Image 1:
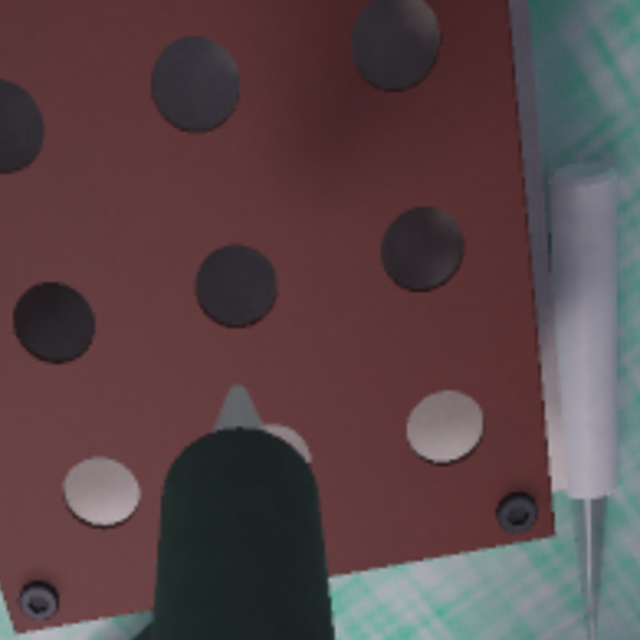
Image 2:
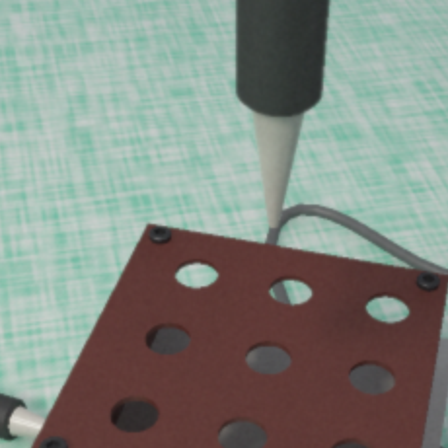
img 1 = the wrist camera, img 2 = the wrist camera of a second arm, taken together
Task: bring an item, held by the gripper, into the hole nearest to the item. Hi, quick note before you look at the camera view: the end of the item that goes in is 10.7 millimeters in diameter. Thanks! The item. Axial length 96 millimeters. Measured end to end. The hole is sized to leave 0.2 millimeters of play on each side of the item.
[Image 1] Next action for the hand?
It's lined up and straight, so guide it straight in.
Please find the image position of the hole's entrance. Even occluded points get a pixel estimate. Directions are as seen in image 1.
(236, 287)
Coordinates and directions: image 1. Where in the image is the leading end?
(238, 394)
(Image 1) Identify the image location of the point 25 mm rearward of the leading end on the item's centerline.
(240, 485)
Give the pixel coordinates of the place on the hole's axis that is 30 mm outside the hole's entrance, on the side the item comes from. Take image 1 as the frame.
(237, 367)
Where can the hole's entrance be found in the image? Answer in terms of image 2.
(268, 357)
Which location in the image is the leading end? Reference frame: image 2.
(273, 224)
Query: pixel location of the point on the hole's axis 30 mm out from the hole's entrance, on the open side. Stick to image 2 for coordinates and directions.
(272, 258)
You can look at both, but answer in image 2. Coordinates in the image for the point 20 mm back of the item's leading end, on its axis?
(277, 137)
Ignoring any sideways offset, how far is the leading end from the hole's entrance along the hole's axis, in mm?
39 mm
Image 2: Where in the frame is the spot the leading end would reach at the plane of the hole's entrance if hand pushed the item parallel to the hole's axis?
(268, 357)
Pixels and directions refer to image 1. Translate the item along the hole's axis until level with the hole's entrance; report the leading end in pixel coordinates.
(236, 286)
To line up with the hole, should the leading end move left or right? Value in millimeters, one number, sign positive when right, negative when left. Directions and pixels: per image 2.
0
